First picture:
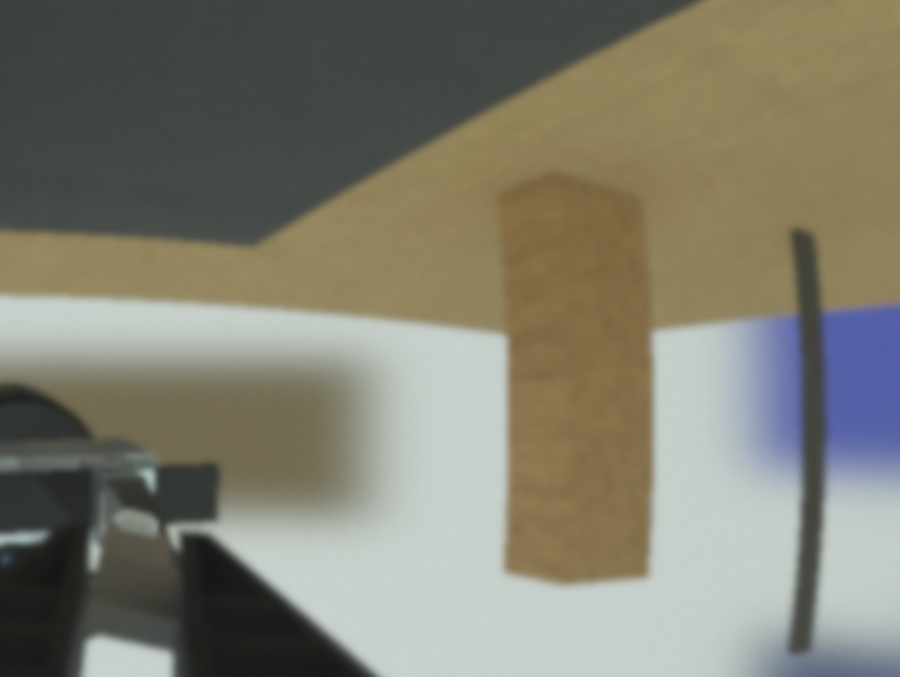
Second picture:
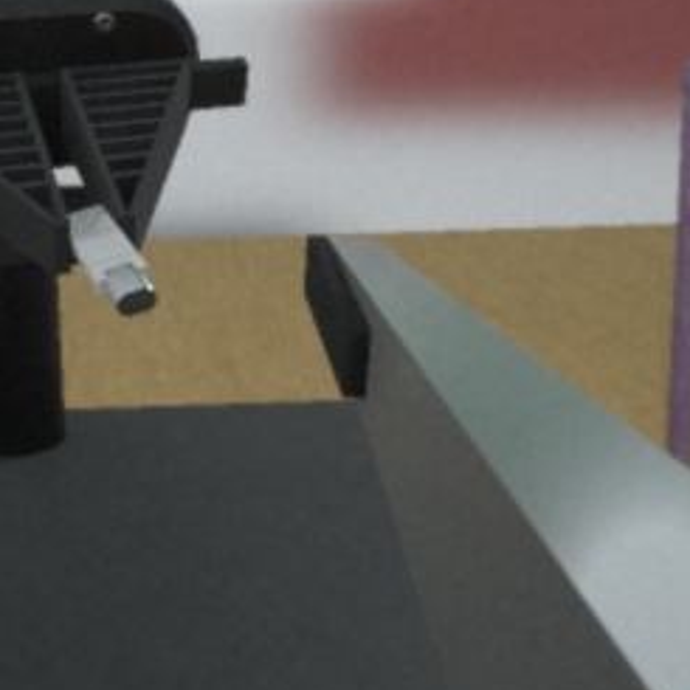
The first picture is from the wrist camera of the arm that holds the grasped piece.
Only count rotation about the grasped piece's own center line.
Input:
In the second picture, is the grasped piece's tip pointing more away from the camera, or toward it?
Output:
Toward
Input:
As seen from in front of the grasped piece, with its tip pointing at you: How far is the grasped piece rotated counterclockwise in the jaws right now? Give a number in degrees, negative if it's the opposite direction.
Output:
10.7
